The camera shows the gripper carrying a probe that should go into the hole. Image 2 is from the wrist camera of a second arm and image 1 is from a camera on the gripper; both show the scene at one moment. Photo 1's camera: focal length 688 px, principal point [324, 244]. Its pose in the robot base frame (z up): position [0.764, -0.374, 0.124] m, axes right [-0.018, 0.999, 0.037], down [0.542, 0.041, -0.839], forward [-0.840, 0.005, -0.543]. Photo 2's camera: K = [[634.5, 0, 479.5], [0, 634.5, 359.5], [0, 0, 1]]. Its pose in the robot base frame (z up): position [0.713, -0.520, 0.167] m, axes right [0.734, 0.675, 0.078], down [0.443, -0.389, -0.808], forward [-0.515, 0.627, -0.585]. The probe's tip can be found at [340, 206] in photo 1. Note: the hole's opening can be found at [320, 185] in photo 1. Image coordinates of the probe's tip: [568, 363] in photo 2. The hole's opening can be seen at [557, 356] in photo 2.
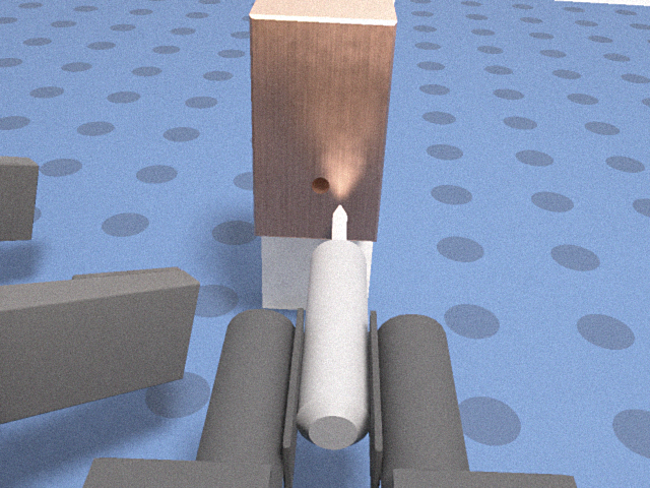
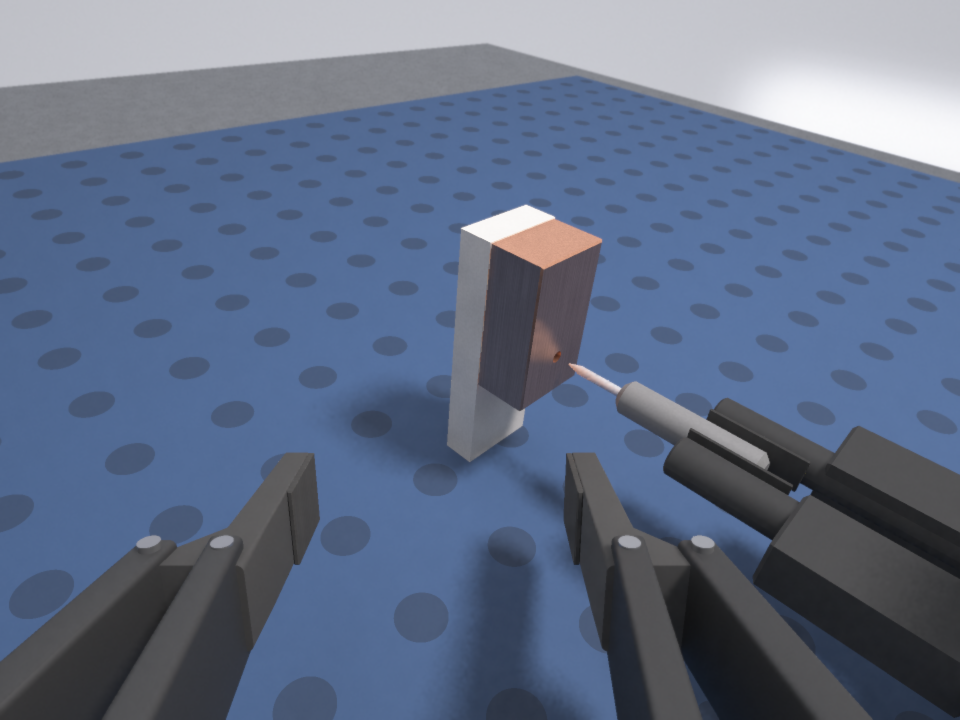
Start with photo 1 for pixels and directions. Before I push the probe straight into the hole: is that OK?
Not yet. Move the probe 5 mm left and 4 mm closer to the camera. Then push it straight in.
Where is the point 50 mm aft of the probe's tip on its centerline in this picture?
[335, 356]
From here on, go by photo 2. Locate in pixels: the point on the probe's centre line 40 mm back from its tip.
[677, 425]
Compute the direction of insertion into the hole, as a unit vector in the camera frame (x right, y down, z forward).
[-0.72, -0.45, 0.52]
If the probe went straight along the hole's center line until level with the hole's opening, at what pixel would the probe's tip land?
[563, 361]
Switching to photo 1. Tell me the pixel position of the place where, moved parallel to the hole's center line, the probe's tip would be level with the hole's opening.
[340, 201]
